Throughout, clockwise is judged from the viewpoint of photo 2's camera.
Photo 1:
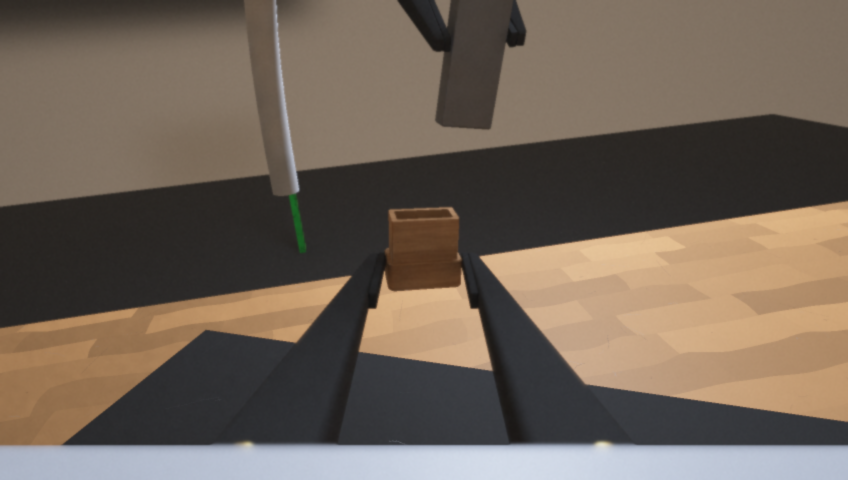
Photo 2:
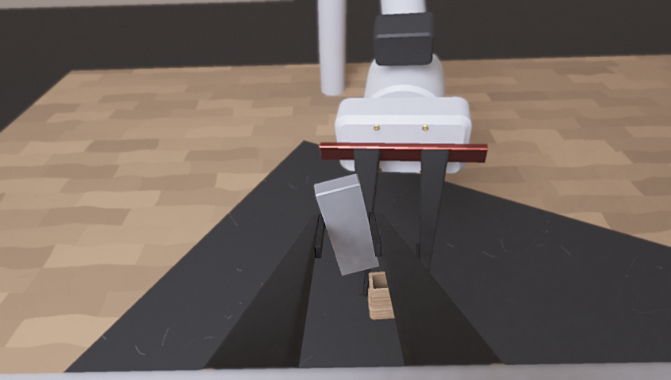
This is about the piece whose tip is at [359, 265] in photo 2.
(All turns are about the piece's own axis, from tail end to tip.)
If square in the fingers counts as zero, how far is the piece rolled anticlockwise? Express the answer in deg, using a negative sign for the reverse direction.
8
